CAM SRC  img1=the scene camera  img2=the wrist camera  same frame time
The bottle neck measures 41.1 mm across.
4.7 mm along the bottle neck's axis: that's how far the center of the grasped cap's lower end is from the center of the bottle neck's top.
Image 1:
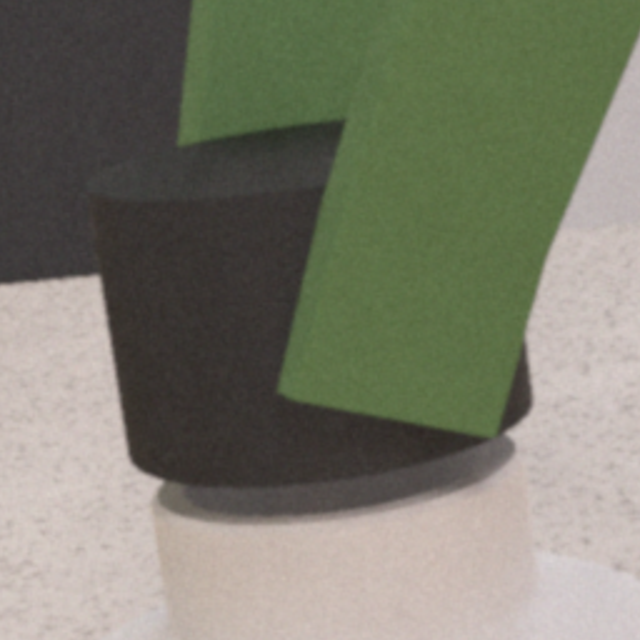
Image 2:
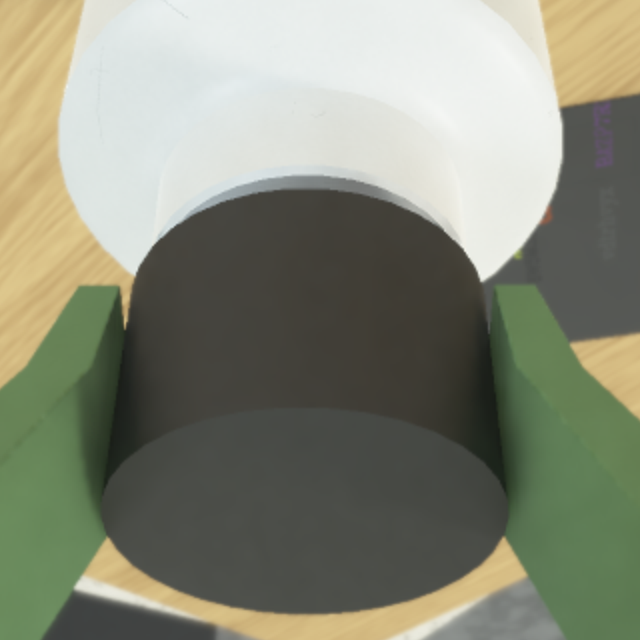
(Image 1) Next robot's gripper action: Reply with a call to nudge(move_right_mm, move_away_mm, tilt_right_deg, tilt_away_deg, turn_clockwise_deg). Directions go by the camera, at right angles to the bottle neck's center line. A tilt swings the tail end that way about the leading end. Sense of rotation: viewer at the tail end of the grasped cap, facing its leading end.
nudge(-0.1, -0.1, 0, 0, 0)

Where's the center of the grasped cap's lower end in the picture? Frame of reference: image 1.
(330, 427)

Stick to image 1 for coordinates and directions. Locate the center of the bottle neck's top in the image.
(335, 469)

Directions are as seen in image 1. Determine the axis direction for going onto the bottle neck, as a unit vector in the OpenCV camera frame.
[0.14, 0.96, 0.23]

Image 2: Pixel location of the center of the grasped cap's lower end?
(308, 316)

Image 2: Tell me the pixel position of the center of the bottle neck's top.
(309, 288)

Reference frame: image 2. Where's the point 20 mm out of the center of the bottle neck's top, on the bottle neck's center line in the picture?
(307, 415)

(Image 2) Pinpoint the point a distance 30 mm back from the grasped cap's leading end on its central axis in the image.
(305, 524)

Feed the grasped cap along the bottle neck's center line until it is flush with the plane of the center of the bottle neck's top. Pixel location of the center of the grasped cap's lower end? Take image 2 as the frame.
(308, 288)

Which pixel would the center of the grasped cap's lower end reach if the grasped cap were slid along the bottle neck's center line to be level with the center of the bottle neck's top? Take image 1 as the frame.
(336, 468)
